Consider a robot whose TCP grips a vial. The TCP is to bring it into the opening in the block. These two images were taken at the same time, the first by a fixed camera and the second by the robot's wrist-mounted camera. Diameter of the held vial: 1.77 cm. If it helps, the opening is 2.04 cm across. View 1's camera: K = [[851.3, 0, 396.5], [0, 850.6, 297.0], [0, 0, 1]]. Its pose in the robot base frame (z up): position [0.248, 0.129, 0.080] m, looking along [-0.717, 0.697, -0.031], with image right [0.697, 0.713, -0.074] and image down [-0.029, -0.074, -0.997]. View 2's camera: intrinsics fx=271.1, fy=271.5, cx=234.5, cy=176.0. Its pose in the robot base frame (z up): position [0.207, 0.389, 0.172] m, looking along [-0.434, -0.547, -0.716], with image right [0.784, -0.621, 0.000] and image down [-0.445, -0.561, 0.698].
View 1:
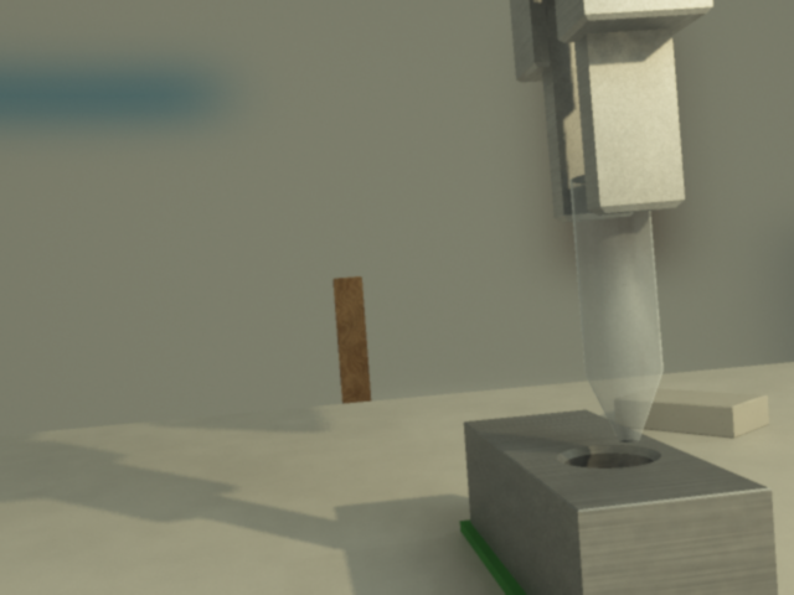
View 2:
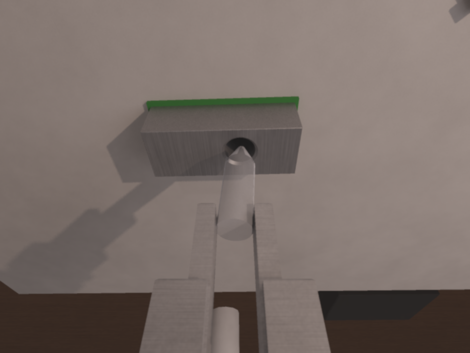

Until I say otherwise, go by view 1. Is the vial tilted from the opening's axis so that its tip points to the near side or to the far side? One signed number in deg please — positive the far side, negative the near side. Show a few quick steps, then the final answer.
If it were straight, the vial would be seen about 78° from end-on
It's seen about 82° from end-on
Its rear end leans 82 - 78 = 4° to the far side, so its tip points to the near side
Final answer: -4

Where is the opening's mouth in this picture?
[608, 456]

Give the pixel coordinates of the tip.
[629, 441]

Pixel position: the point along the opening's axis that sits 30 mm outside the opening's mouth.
[599, 327]

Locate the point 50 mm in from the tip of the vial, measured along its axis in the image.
[612, 227]

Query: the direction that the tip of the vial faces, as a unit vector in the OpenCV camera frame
[0.07, 1.00, -0.04]

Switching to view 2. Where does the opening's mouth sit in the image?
[239, 151]

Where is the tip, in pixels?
[241, 148]

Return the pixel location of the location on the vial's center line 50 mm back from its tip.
[236, 210]

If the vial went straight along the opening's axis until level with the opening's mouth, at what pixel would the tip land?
[241, 145]

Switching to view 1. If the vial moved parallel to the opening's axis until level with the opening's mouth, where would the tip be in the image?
[630, 454]

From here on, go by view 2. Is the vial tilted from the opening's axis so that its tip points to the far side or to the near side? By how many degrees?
far side, 1°
